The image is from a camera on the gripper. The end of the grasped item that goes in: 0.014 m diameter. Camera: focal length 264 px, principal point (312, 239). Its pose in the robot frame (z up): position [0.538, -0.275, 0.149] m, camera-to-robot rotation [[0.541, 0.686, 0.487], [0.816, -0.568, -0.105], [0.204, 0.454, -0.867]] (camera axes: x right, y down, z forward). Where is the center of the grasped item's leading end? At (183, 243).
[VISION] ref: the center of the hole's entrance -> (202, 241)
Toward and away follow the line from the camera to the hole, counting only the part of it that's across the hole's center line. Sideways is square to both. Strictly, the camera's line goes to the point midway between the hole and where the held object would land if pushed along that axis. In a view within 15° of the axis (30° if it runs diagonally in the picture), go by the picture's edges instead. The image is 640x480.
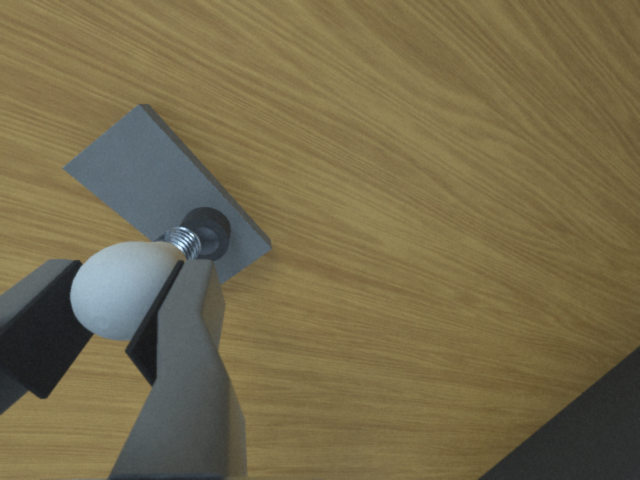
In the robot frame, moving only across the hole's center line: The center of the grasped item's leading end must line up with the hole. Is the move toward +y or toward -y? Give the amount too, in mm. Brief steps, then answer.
Move to the right ≈ 6.8 mm, along [0.89, 0.46, 0.00]
Move further from the camera ≈ 10.7 mm, along [0.46, -0.89, 0.00]
y: 6.8 × 0.46 + 10.7 × -0.89 = -6.4 mm
Answer: 6.4 mm -y

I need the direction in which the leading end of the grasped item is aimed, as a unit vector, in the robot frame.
[0.16, 0.12, -0.98]

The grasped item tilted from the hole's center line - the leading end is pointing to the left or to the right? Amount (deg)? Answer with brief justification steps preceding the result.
Leading end at (183, 243)
30 mm back along its center line: (135, 289)
If it were straight, that would be at (159, 293)
The difference has a component of 24.0 px to the left
At about 4.1 px/mm, that's 24.0 / 4.1 = 5.9 mm
Its tail end leans asin(5.9 / 30) = 11° that way, so its leading end points to the right
Answer: 11° right

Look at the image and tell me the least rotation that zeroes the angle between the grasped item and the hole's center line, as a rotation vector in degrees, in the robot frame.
[-7, 9, 0]

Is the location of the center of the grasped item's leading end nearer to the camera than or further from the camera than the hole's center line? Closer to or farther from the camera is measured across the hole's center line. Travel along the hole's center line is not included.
nearer

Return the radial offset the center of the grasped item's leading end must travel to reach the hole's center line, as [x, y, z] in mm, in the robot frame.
[11.0, -6.4, 0.0]

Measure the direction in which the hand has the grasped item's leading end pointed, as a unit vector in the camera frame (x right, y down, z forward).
[-0.02, -0.40, 0.91]

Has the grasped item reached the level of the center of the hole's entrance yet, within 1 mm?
no

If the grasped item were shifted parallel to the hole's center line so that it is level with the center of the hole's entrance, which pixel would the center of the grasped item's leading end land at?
(195, 217)

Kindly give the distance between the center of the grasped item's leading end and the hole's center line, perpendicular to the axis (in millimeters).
12.7
